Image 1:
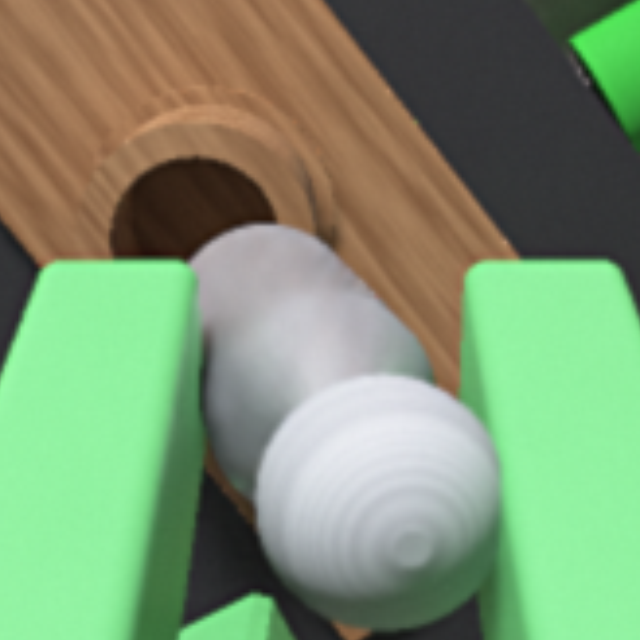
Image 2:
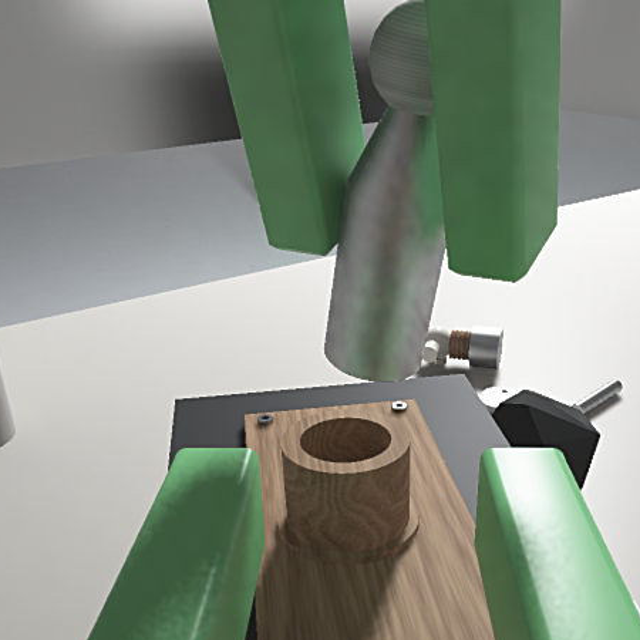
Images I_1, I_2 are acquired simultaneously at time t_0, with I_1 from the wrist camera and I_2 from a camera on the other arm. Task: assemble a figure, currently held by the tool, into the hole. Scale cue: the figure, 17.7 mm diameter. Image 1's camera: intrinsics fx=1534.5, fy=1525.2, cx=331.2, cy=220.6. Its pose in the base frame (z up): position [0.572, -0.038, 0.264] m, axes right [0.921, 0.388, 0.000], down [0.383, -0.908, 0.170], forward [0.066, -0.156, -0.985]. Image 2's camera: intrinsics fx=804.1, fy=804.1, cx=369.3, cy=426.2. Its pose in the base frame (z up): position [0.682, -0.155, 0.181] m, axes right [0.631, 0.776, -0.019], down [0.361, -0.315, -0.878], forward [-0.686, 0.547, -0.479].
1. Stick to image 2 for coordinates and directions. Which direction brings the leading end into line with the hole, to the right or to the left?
Left

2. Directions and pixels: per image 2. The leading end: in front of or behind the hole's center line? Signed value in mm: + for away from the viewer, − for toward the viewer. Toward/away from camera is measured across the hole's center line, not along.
-7.0

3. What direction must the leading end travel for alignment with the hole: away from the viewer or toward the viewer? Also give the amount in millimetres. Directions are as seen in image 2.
Away, 7.0 mm

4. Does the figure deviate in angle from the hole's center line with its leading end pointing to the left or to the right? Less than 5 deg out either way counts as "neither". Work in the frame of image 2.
Left

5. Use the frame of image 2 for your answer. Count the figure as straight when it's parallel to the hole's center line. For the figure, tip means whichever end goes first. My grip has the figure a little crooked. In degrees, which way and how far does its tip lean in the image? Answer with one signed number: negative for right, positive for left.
9°

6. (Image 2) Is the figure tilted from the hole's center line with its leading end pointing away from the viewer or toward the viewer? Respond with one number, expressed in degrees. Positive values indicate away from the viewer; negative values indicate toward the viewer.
+6

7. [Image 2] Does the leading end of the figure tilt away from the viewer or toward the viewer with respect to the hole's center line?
Away
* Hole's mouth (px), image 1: [194, 240]
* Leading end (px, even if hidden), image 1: [263, 315]
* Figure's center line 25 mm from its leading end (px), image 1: [310, 389]
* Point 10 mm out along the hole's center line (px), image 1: [186, 258]
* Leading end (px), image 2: [372, 357]
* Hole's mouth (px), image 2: [345, 439]
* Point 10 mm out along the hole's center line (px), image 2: [343, 394]
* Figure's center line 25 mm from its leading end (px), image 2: [395, 224]
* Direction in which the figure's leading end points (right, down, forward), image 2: [-0.15, 0.82, 0.56]
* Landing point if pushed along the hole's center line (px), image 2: [374, 456]
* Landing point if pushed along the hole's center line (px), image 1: [272, 271]

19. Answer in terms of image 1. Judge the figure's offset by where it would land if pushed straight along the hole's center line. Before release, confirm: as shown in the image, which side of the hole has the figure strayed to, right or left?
Right

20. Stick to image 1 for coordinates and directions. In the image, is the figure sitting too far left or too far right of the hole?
Right
